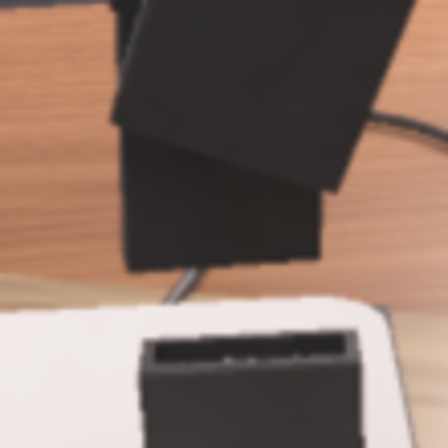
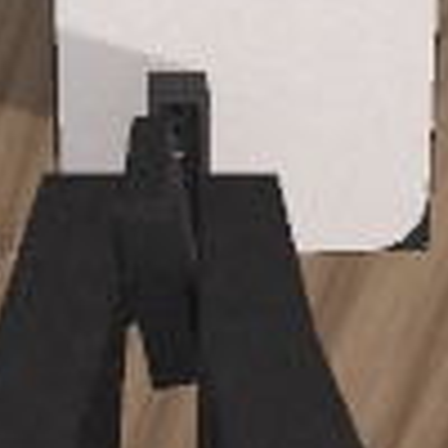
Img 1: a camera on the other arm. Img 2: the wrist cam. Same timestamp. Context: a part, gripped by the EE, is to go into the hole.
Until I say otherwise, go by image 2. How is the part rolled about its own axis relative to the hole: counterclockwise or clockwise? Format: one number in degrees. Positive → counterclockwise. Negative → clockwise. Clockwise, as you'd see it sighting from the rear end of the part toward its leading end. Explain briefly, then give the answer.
Across its leading end, its midline runs from [146, 189] to [183, 183]
Matched to the hole, that would run from [145, 186] to [183, 186]
So it's rolled about 10° counterclockwise
Answer: 10
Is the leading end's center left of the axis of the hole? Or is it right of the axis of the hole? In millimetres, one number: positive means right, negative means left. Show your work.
Leading end at [164, 186], hole at [178, 174]
Gap along the axis ≈ 11.8 mm
Pushed straight in, it lands at [164, 158]
Its miss has a component of 14.1 px left
Scale that way ≈ 6.99 px/mm
Offset = 14.1 / 6.99 = 2.0 mm
Answer: -2.0
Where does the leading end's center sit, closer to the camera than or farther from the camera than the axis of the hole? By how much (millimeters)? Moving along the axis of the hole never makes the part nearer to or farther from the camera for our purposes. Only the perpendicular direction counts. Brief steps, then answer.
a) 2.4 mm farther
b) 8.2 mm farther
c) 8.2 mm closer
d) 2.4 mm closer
Image 2: leading end at [164, 186], hole at [178, 174]
Image 1: leading end at [221, 259], hole at [250, 348]
Let g be the gap along the axis, d the offset away from image 2's camera, and s the offset to the right in image 2
s ≈ -2.0 mm
In image 2 it looks 1.4 mm out along the axis: 0.32 g + 0.95 d + 0.02 s = 1.4
In image 1 it looks 9.5 mm out along the axis: 0.89 g + 0.01 d + 0.46 s = 9.5
Solving: g = 11.7 mm, d = -2.4 mm
Answer: d
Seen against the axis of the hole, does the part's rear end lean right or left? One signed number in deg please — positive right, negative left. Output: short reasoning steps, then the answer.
Leading end at [164, 186]
20 mm back along its center line: [160, 255]
If it were straight, that would be at [166, 245]
The difference has a component of 6.2 px left
At about 8.78 px/mm, that's 6.2 / 8.78 = 0.7 mm
Its rear end leans asin(0.7 / 20) = 2° that way, so its leading end points right
Answer: -2
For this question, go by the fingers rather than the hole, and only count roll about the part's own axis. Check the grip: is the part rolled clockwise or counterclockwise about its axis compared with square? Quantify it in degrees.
10° counterclockwise
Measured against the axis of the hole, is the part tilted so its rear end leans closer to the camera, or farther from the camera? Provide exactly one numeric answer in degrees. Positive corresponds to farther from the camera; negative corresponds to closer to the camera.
4
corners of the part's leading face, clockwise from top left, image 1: [120, 255], [312, 242], [322, 262], [125, 276]
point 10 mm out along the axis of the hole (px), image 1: [245, 265]
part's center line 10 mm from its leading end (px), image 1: [222, 170]
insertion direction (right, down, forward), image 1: [0.02, 0.91, 0.42]
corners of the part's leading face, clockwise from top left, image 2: [131, 117], [169, 110], [197, 252], [160, 258]
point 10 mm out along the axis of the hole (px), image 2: [180, 198]
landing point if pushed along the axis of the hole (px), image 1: [228, 358]
